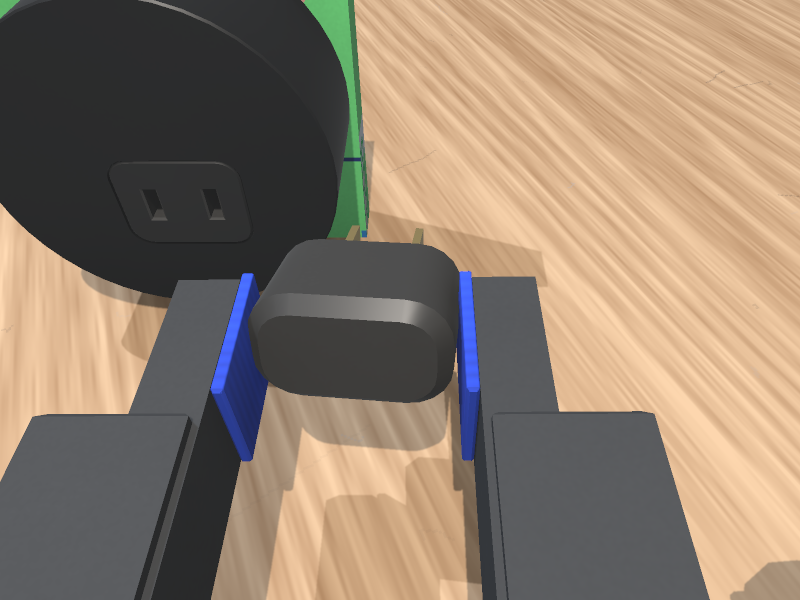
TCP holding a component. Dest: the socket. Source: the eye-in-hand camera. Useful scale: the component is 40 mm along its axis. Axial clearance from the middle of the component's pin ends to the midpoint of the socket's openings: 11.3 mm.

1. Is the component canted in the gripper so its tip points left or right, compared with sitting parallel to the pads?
right
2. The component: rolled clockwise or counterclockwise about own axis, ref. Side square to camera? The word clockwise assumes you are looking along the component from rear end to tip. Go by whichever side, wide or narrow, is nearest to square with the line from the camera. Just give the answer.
counterclockwise
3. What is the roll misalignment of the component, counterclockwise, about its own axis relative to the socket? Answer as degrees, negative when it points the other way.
1
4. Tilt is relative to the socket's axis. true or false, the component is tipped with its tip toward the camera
false
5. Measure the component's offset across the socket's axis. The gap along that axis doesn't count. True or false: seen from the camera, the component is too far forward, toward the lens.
True
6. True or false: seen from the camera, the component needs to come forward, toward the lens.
False
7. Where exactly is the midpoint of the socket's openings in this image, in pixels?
x=183, y=204
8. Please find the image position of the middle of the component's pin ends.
x=388, y=240
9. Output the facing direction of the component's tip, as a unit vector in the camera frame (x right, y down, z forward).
[0.12, -0.52, 0.85]
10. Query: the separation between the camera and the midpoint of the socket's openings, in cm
14.5 cm
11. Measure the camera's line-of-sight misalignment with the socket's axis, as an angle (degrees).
42 degrees
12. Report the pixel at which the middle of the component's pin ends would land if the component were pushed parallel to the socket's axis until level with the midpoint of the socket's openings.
x=390, y=205
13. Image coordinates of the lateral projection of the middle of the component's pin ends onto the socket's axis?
x=168, y=239
